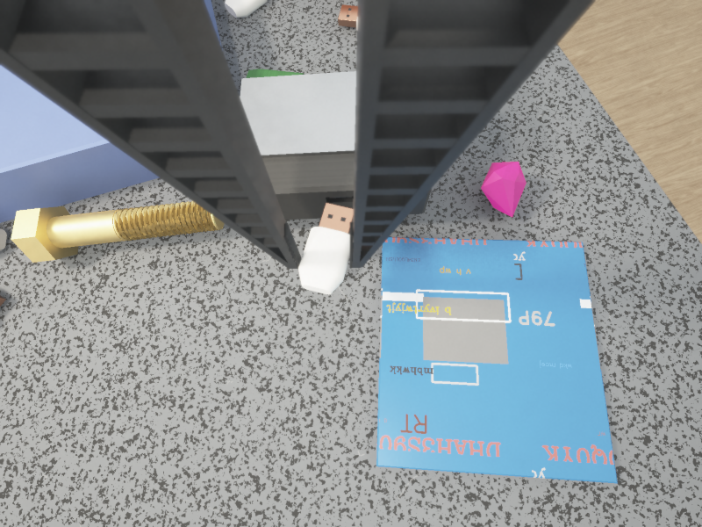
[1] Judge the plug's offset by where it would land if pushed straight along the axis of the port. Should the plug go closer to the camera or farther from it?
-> Farther

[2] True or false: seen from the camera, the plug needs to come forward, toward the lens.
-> False

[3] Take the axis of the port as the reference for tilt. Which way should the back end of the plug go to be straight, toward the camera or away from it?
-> Away from the camera, by 3°.

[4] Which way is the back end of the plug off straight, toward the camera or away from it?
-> Toward the camera, by 3°.

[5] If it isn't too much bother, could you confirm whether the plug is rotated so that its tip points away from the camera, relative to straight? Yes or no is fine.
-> Yes

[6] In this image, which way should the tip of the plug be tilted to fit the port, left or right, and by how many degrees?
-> Left, 15 degrees

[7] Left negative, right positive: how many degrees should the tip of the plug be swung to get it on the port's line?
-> -15°
